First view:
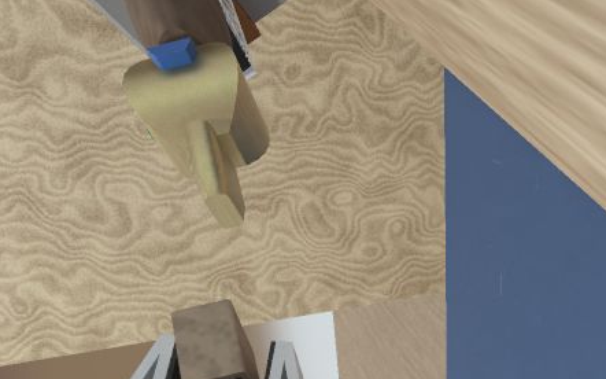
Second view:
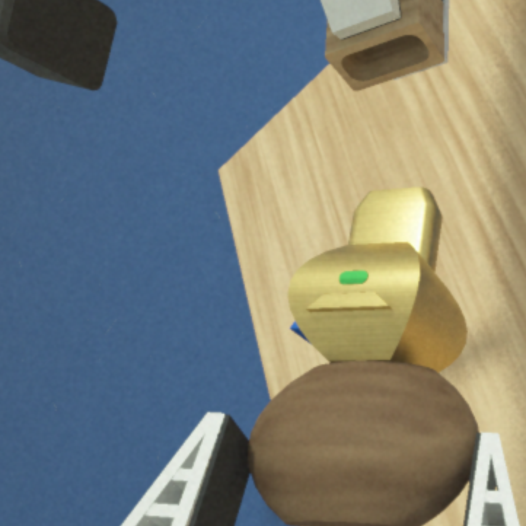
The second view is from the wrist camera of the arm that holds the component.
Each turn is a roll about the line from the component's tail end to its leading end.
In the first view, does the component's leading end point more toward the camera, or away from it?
Toward
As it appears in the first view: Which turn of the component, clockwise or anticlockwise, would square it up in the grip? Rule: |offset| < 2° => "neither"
Anticlockwise
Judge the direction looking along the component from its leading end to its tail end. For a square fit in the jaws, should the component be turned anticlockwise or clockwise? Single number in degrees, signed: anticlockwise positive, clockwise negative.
14
